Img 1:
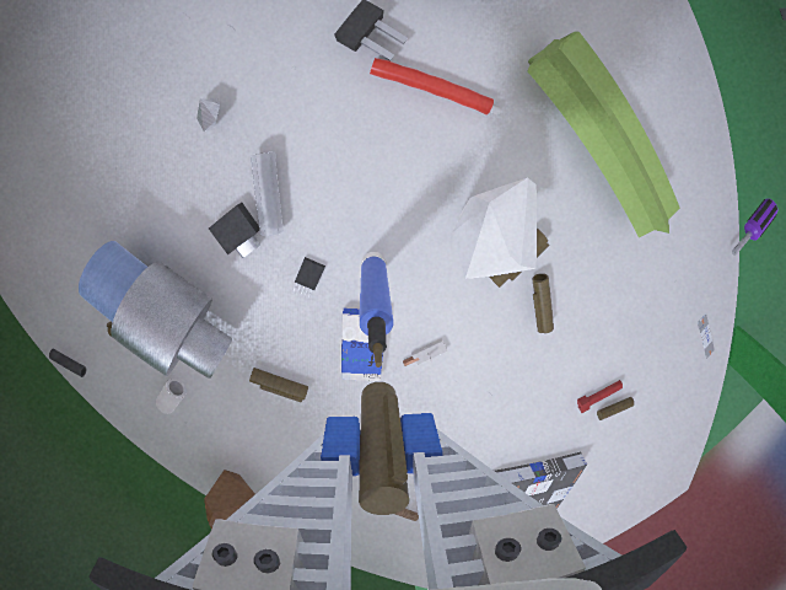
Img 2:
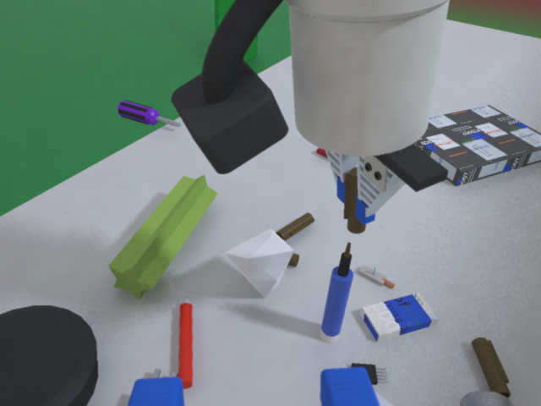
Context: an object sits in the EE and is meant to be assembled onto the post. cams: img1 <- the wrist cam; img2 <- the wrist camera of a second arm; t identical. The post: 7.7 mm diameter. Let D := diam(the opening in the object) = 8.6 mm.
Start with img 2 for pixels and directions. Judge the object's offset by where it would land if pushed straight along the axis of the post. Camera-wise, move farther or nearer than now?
Nearer

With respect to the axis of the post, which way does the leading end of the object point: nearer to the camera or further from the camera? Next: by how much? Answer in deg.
further, 6°

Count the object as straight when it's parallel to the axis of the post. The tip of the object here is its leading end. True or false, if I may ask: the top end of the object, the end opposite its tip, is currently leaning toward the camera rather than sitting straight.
True
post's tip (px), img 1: [378, 365]
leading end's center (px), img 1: [378, 395]
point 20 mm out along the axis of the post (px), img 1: [380, 405]
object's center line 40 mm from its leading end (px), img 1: [383, 491]
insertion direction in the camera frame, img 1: [-0.07, -0.46, 0.89]
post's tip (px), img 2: [349, 243]
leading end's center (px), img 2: [356, 227]
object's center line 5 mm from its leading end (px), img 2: [356, 221]
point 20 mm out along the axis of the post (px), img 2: [354, 219]
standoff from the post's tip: 0.013 m
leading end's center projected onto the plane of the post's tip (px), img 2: [353, 242]
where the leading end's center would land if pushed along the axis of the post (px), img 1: [377, 370]
